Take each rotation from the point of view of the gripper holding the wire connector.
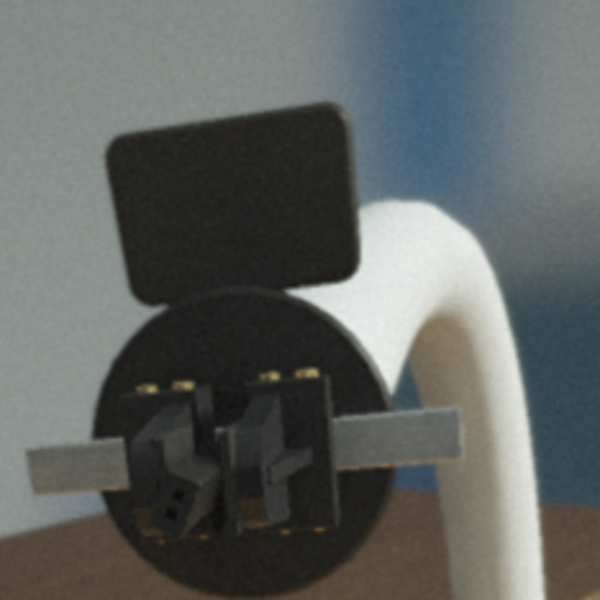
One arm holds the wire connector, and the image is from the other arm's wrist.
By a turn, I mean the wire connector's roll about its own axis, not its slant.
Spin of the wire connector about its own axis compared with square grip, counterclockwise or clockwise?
Counterclockwise
